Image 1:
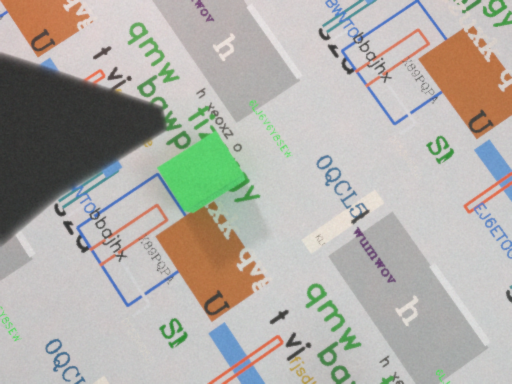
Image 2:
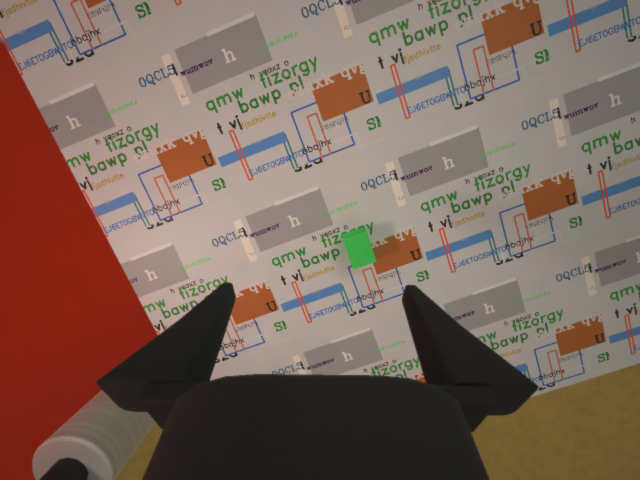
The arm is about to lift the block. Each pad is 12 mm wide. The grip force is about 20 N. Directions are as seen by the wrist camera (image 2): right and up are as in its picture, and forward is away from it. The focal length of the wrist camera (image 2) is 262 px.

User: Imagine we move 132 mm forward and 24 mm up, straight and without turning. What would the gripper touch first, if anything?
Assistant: The block

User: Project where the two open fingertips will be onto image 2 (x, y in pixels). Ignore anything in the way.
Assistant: (277, 242) and (362, 243)

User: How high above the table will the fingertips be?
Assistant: 3 mm
